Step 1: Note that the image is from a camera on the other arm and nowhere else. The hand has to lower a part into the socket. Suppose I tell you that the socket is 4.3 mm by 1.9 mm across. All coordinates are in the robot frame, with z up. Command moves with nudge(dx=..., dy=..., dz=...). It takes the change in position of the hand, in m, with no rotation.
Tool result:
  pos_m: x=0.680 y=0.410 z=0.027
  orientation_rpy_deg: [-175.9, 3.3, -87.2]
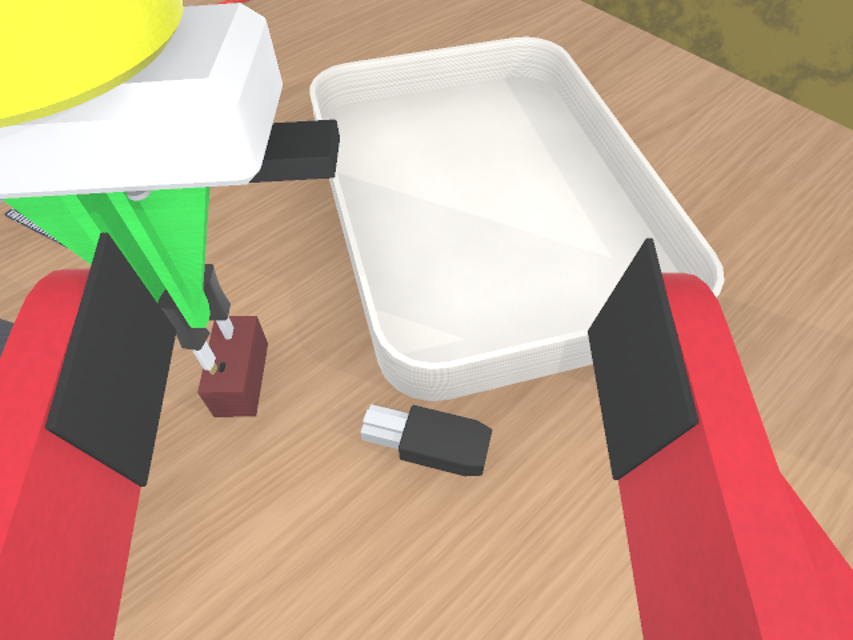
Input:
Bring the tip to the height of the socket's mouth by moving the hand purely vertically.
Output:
nudge(dx=0.000, dy=0.000, dz=0.000)

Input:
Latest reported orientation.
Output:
[-175.9, 3.3, -87.2]
